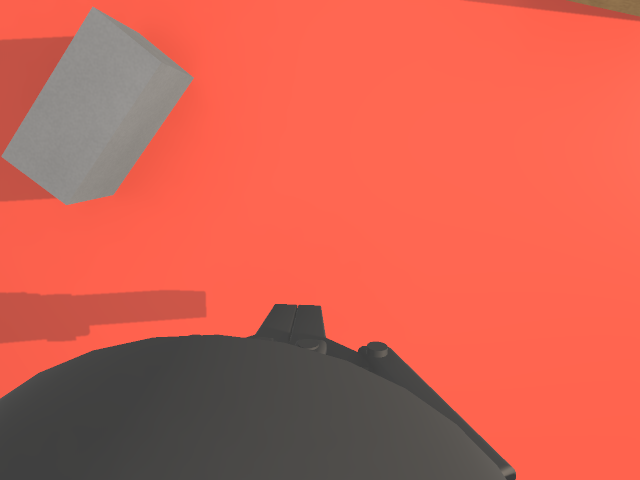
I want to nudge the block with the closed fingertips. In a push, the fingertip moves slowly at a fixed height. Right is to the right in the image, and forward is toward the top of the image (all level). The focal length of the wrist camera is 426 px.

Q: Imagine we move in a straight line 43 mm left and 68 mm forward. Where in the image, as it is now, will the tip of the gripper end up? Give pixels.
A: (133, 76)

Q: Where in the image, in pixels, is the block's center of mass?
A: (104, 114)

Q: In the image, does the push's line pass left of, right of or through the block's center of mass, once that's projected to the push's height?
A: Right of it

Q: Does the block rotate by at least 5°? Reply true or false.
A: true
